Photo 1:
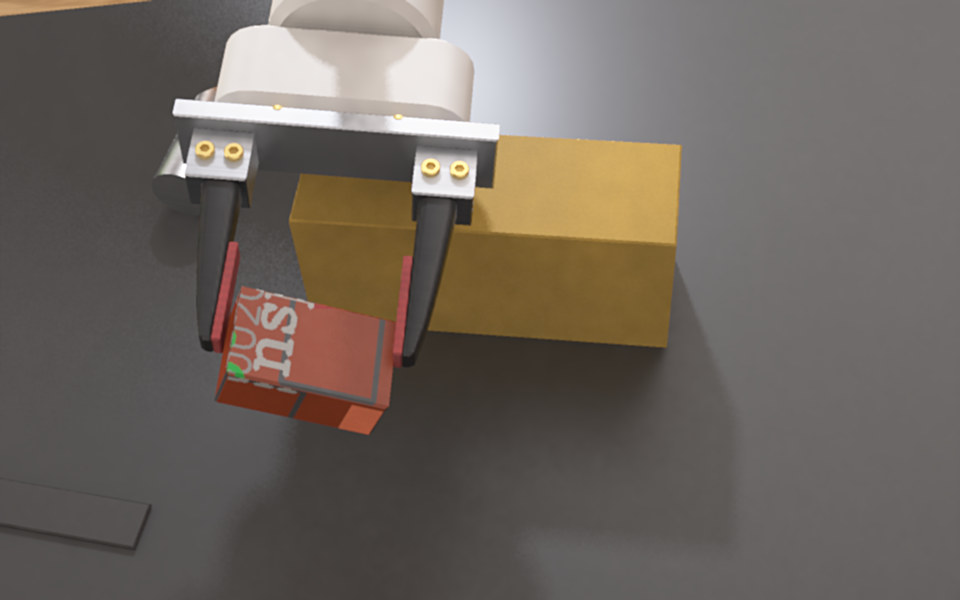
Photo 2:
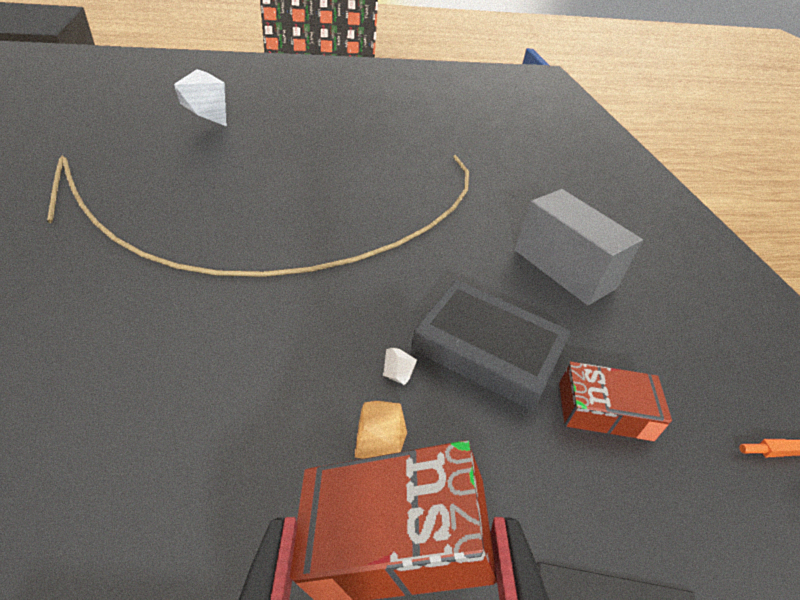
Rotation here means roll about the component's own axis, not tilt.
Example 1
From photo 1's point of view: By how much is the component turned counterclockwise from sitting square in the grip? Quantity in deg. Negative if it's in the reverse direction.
-17

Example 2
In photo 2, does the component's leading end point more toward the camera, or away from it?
away

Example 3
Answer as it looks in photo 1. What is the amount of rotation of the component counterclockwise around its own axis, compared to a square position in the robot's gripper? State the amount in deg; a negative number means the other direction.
-17
